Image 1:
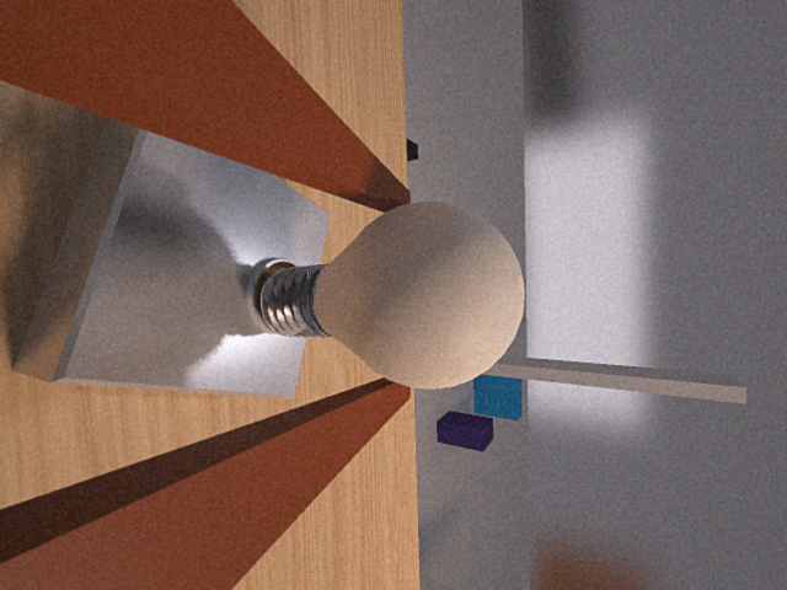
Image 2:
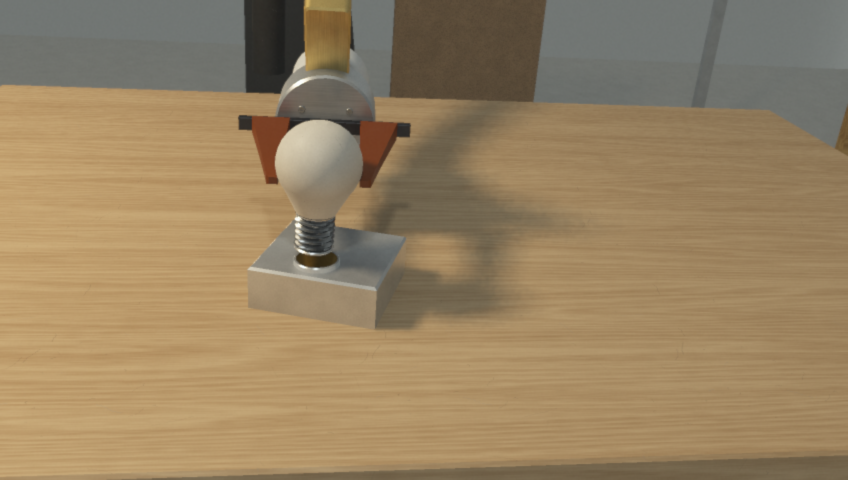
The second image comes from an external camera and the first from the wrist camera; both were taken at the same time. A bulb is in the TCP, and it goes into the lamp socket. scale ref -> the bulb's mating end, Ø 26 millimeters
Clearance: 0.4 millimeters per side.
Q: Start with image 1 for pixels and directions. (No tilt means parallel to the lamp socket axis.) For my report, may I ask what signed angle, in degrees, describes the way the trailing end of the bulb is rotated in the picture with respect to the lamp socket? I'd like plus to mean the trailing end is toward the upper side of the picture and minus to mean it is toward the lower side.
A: +2.7°
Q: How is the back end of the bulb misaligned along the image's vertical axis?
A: Tilted up
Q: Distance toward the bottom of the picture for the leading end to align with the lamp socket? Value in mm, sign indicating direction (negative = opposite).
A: -2.5
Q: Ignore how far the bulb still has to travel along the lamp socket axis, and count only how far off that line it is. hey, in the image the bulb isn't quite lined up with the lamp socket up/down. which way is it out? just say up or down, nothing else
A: down
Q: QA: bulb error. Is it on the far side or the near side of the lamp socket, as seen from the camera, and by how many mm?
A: Near side, 4.2 mm
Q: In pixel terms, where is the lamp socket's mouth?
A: (285, 296)
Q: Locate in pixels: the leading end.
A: (286, 302)
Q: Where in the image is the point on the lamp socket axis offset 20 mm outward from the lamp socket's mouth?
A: (324, 296)
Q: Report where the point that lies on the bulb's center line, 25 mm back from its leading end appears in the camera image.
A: (339, 299)
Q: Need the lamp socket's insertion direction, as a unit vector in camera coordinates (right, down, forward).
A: [-0.85, 0.00, 0.52]
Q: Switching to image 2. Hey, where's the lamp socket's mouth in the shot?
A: (316, 258)
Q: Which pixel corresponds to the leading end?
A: (313, 247)
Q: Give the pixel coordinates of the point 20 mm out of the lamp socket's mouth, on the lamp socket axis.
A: (317, 230)
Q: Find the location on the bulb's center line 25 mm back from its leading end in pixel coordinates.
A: (315, 212)
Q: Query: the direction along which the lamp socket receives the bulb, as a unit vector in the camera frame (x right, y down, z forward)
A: [-0.07, 0.90, 0.42]
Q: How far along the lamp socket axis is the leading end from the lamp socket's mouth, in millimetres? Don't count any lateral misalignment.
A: 5.4 mm
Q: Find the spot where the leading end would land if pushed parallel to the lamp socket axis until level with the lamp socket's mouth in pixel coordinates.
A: (313, 255)
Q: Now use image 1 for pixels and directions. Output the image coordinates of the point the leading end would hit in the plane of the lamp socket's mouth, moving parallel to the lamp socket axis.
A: (276, 302)
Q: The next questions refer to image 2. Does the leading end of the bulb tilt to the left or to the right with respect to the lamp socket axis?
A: left
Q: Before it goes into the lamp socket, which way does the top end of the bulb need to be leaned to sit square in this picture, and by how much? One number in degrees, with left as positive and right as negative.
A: 2.7°
